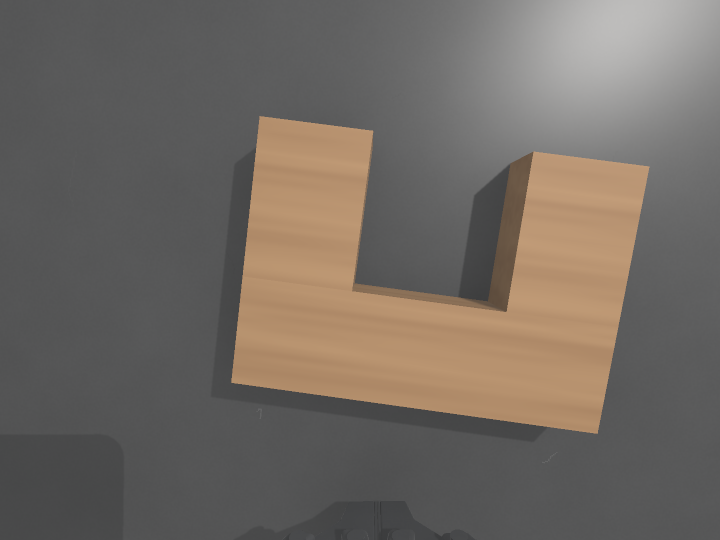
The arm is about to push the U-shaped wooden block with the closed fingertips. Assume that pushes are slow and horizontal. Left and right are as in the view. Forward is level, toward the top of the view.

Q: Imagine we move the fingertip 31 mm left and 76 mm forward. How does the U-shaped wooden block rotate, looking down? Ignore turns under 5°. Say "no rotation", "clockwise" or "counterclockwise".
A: clockwise
